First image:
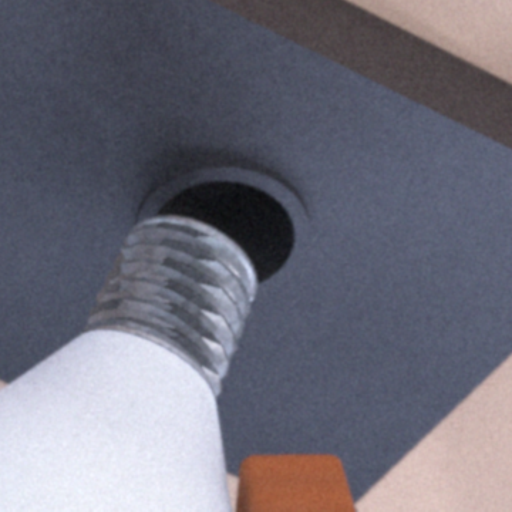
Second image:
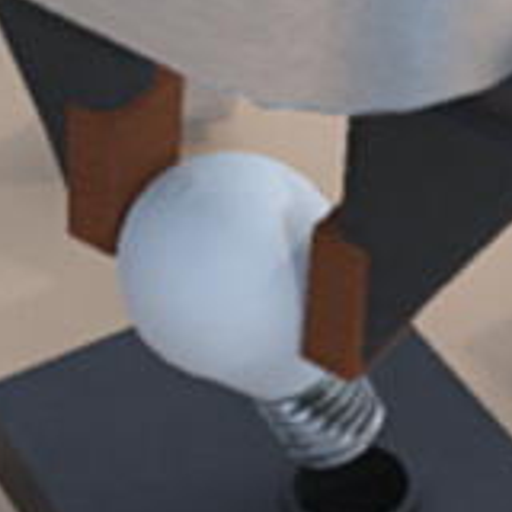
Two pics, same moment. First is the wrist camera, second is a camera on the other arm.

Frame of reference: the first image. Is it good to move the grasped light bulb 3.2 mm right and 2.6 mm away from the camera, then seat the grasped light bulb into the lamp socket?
No. Tilt the grasped light bulb's tail end 20.1° right and 10.4° towards the camera, pivoting on its leading end. Then make that move, and guide it straight in.
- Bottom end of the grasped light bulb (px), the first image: [192, 260]
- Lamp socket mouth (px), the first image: [222, 237]
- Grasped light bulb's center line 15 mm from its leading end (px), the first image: [137, 390]
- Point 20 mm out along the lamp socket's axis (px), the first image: [231, 390]
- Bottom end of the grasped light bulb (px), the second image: [337, 430]
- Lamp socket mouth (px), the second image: [351, 483]
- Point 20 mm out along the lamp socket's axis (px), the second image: [345, 373]
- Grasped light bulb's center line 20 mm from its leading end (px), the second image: [270, 326]
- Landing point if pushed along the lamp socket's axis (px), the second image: [339, 463]
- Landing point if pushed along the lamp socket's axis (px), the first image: [191, 219]
